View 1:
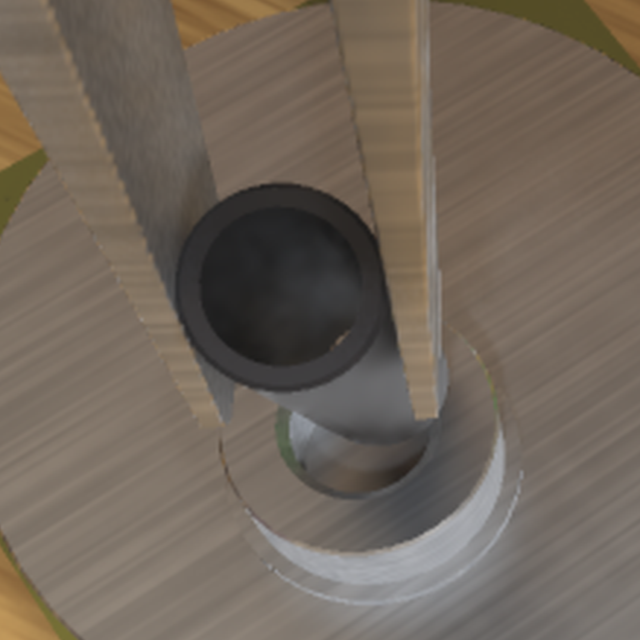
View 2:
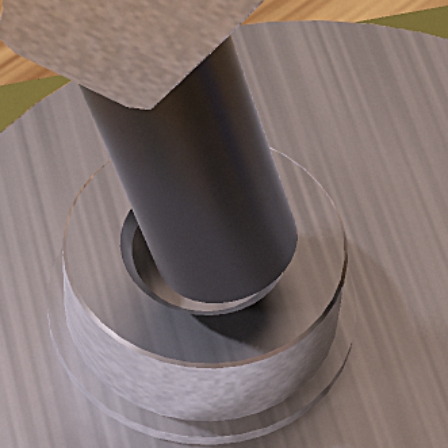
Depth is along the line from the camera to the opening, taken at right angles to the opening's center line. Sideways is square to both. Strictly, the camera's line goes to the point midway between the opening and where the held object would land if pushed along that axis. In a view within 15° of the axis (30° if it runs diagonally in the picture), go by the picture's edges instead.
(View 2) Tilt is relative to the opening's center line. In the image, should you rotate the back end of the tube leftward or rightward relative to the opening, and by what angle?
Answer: Rightward, 16°
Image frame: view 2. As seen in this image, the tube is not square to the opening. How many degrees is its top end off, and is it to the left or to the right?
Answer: 16 degrees, to the left
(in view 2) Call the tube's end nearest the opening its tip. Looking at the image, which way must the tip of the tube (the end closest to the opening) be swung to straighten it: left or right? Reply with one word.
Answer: left
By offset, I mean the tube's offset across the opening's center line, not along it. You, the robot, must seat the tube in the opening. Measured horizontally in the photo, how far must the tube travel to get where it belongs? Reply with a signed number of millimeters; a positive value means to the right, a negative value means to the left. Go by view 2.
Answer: -2.4 mm
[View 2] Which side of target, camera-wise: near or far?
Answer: Near.
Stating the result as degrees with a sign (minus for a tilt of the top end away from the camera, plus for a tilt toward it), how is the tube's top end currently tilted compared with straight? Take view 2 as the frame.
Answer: -4°
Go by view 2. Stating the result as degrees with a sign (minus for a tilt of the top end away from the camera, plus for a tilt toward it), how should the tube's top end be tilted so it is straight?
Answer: +4°
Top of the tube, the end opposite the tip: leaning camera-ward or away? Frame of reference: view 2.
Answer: Away
